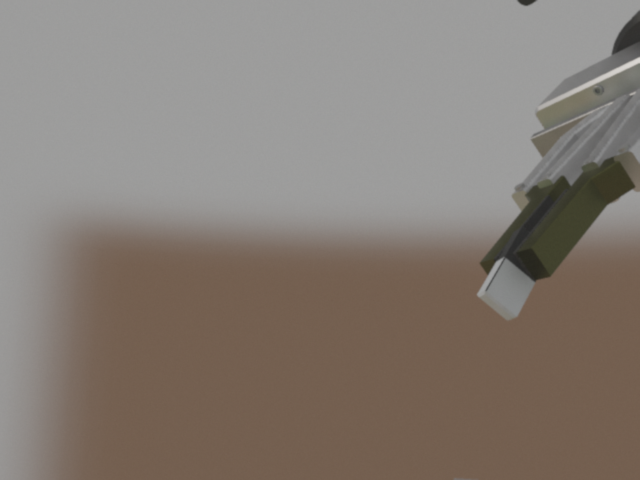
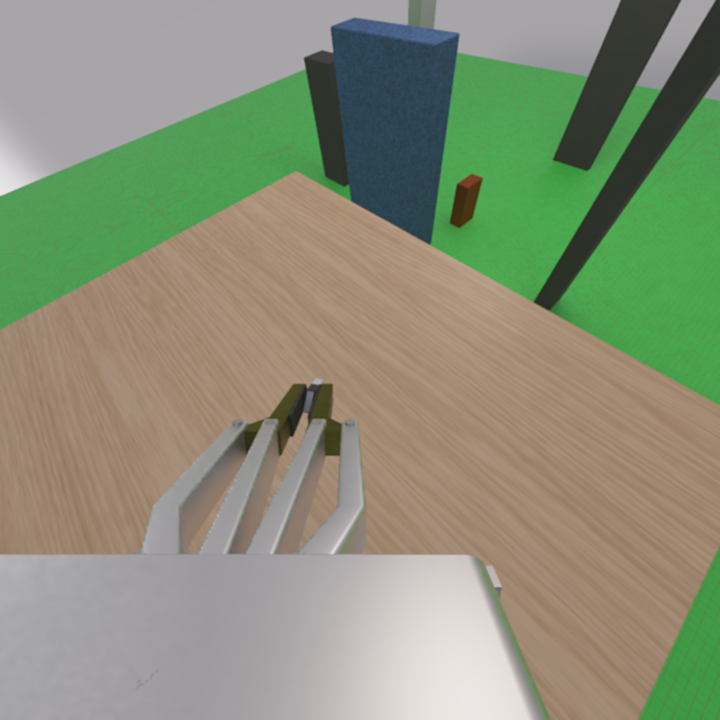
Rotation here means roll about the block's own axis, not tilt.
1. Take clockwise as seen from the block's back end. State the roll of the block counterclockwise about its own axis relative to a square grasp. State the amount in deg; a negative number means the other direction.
-13
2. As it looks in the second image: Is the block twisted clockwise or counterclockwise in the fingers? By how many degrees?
13° clockwise
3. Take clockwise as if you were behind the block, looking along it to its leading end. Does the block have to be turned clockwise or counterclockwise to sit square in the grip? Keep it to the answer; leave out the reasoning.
Counterclockwise
